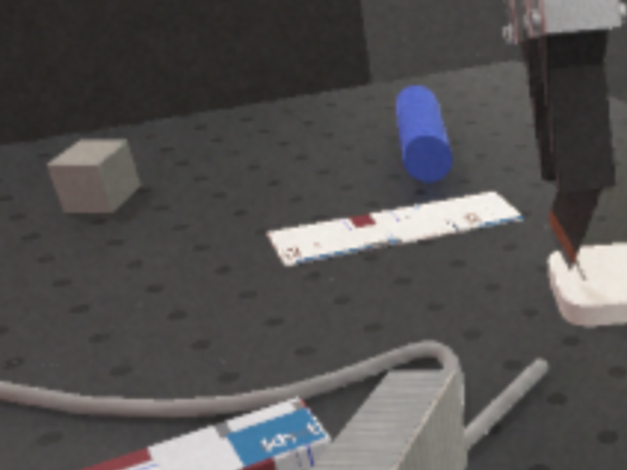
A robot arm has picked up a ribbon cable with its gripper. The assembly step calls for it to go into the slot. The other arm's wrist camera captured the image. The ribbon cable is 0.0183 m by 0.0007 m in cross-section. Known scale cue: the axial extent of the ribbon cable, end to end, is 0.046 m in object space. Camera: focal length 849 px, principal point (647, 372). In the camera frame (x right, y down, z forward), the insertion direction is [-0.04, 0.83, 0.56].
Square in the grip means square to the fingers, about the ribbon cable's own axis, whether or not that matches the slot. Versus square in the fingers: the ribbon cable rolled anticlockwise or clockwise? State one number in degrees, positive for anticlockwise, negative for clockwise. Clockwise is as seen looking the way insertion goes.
25

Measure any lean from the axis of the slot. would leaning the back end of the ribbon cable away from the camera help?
yes

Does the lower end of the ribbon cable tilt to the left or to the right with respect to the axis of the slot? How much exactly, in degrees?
12° left

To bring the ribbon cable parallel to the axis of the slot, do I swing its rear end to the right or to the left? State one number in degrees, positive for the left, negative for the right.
12

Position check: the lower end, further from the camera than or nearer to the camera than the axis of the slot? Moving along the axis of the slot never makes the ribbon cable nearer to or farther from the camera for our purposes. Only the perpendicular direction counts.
Nearer

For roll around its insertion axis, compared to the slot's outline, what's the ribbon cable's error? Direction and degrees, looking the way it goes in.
Counterclockwise 19°

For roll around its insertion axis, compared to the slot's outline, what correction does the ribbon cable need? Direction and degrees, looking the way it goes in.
Clockwise 19°

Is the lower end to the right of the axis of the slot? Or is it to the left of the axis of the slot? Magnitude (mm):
6.8 mm left

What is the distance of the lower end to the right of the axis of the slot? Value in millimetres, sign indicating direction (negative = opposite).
-6.8
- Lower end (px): (558, 249)
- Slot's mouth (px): (579, 267)
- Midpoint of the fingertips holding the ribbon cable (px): (576, 182)
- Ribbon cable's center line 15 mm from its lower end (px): (568, 221)
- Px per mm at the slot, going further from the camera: 1.3
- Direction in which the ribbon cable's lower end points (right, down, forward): [-0.28, 0.46, 0.84]
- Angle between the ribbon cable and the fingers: 46°
